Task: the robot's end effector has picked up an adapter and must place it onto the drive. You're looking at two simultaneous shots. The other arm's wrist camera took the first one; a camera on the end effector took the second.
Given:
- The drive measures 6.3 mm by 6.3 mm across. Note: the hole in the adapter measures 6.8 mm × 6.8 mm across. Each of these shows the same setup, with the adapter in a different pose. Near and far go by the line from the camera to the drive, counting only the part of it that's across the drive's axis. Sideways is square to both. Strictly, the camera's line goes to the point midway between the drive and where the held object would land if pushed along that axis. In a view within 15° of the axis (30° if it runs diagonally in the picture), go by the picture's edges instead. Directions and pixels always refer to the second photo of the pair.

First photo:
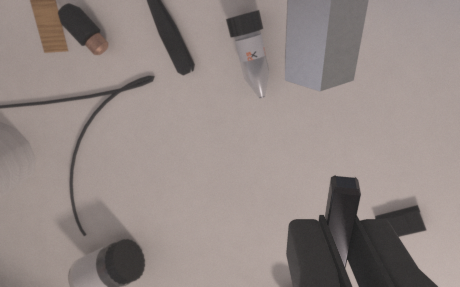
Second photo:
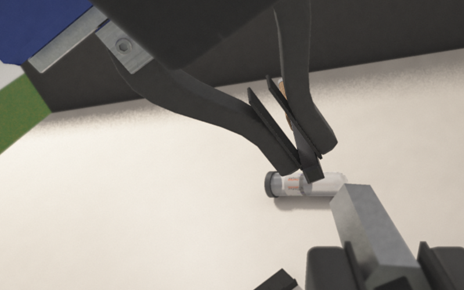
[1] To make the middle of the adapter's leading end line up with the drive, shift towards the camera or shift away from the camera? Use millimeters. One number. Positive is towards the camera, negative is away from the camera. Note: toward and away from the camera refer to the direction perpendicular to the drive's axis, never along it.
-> -1.2
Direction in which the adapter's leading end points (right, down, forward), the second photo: [0.09, -0.25, 0.96]

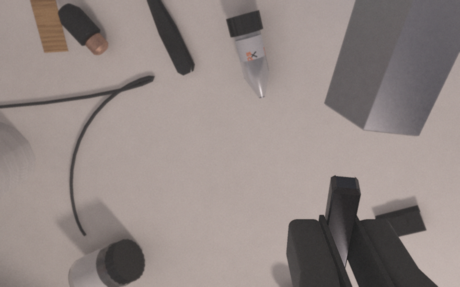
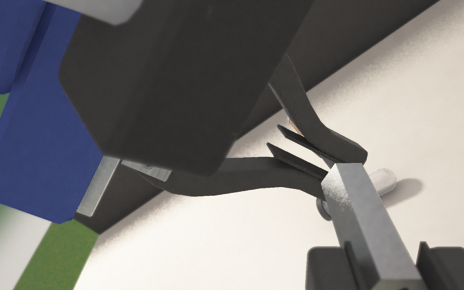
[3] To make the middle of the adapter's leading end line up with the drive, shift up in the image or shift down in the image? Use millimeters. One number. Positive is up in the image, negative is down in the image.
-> -15.7
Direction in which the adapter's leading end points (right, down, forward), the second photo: [0.02, -0.42, 0.91]

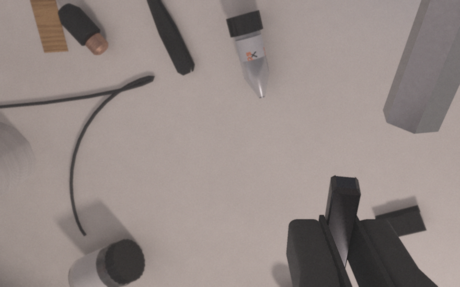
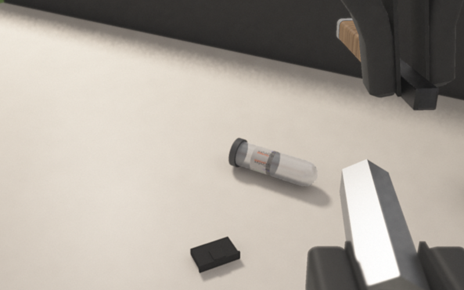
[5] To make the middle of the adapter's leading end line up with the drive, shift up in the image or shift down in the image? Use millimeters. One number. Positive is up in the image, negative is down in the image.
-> 22.3
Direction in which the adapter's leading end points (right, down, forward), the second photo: [0.13, -0.43, 0.89]

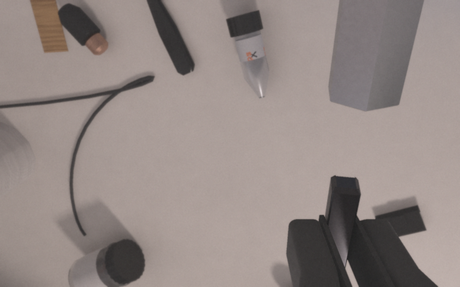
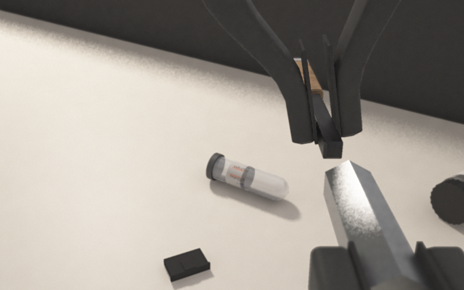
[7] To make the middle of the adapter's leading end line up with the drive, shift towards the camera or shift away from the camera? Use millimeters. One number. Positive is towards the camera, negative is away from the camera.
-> 0.0
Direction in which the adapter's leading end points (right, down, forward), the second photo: [0.02, -0.42, 0.91]
